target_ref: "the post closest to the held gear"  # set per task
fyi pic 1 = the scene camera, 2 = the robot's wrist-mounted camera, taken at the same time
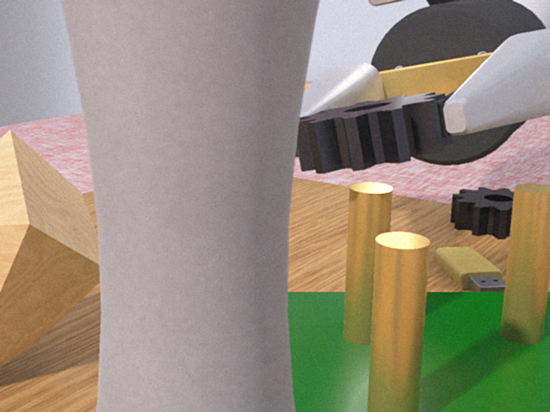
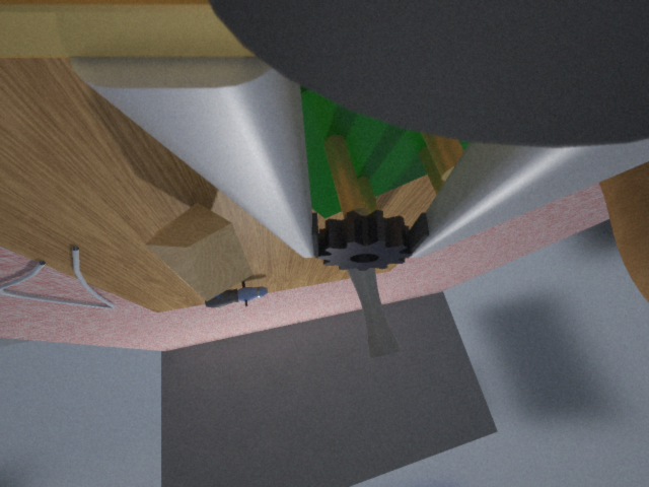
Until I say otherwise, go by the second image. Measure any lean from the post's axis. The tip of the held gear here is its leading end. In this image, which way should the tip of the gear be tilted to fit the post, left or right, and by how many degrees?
Left, 12 degrees

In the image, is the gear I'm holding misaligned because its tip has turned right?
Yes

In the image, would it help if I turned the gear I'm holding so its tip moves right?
No

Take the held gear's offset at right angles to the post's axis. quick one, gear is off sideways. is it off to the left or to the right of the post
to the right
